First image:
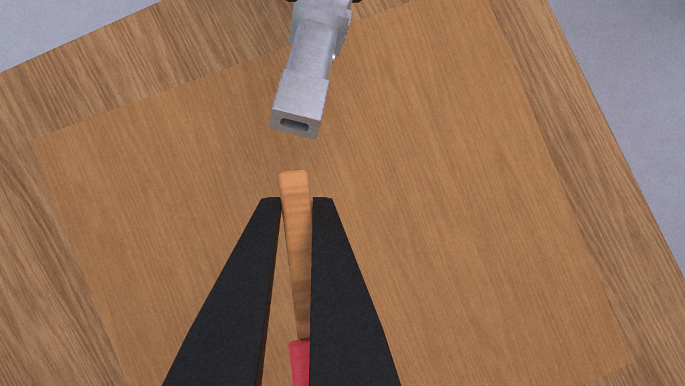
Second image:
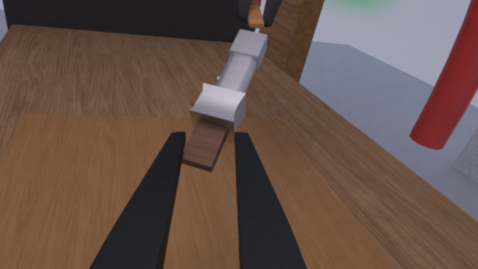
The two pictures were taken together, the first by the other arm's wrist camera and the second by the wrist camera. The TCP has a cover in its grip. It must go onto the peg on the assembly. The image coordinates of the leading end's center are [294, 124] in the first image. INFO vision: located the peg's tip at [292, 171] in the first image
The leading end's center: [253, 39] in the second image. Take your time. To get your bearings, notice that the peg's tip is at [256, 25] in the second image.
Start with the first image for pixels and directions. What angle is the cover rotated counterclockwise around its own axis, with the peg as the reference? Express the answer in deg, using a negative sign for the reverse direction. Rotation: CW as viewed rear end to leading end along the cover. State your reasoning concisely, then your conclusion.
Across its leading end, its midline runs from [270, 118] to [318, 130]
Matched to the peg, that would run from [270, 119] to [318, 130]
So it's rolled about 2° counterclockwise
Answer: 2
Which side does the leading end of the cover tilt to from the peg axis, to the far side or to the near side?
near side
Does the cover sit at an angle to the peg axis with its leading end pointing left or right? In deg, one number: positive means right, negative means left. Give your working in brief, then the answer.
Leading end at [294, 124]
50 mm back along its center line: [316, 36]
If it were straight, that would be at [278, 3]
The difference has a component of 34.9 px right
At about 2.42 px/mm, that's 34.9 / 2.42 = 14.4 mm
Its rear end leans asin(14.4 / 50) = 17° that way, so its leading end points left
Answer: -17
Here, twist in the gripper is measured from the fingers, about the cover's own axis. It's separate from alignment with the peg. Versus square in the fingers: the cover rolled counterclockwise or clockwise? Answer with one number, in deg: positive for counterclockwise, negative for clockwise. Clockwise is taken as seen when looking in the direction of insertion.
3
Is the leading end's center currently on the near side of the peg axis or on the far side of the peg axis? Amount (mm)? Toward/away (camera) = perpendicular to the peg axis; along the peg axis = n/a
far side, 2.8 mm
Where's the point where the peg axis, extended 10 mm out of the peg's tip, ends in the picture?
[289, 145]
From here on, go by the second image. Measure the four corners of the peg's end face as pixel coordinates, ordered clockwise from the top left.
[250, 23], [262, 24], [262, 27], [250, 26]
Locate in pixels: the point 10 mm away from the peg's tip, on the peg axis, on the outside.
[257, 31]
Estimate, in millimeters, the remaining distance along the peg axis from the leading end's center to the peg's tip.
18.4 mm
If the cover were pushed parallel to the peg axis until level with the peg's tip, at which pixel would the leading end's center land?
[251, 28]
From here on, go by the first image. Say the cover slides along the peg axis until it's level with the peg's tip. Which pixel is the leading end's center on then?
[300, 172]
